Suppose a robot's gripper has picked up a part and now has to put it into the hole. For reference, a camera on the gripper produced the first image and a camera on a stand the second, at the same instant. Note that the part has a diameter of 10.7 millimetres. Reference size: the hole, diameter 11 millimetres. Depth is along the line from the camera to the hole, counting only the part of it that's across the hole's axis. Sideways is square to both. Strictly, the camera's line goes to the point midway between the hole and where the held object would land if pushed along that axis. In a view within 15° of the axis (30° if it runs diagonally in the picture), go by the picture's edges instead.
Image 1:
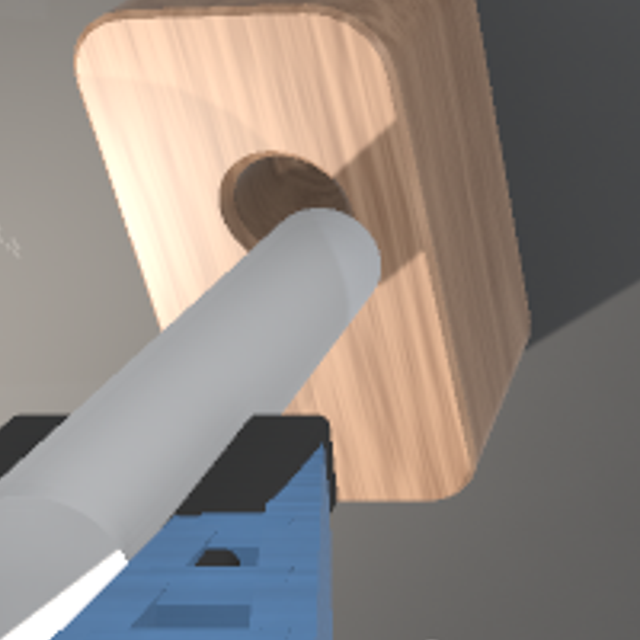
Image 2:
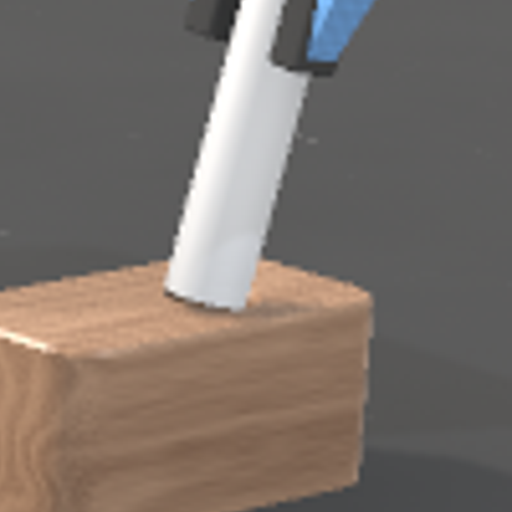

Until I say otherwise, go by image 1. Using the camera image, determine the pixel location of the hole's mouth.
(286, 212)
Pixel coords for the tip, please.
(324, 261)
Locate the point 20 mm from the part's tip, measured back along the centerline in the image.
(241, 353)
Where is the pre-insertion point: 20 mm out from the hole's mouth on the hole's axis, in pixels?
(182, 336)
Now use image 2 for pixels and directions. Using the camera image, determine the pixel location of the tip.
(204, 295)
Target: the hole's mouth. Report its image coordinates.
(213, 295)
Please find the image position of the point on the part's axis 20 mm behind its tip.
(246, 145)
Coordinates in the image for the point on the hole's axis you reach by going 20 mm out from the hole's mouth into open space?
(223, 143)
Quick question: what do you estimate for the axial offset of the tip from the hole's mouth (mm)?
1
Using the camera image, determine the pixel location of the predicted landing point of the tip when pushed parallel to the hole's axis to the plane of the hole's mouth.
(204, 305)
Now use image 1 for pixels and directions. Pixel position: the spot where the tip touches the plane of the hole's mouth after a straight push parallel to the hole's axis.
(329, 254)
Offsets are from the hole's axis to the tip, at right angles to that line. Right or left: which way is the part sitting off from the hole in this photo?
right
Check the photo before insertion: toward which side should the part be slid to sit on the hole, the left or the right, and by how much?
The left, 5 mm
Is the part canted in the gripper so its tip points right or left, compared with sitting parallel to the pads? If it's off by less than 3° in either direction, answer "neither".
neither
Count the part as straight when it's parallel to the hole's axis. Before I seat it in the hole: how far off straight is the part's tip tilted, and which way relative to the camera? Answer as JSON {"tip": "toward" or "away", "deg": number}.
{"tip": "away", "deg": 11.4}
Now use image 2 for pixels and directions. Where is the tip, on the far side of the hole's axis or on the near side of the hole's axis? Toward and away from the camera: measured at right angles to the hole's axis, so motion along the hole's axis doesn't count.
near side
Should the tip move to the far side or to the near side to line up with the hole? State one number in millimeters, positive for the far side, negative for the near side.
6
